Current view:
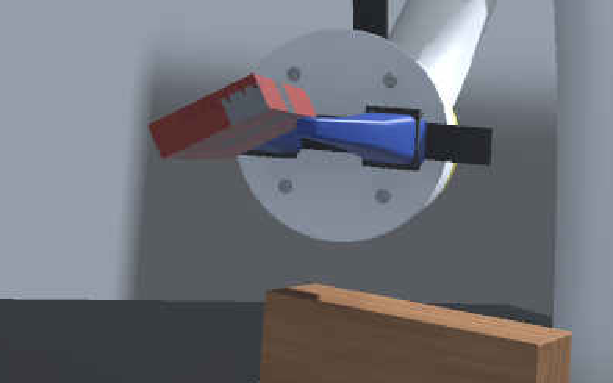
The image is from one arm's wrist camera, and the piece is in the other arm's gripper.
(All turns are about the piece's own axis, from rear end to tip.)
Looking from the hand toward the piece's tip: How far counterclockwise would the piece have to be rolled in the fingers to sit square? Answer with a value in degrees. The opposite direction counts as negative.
29
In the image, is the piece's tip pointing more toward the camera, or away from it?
Toward
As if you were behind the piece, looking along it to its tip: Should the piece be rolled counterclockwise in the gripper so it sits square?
Yes
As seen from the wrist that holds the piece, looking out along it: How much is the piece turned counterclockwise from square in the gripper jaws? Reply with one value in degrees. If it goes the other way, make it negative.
-29
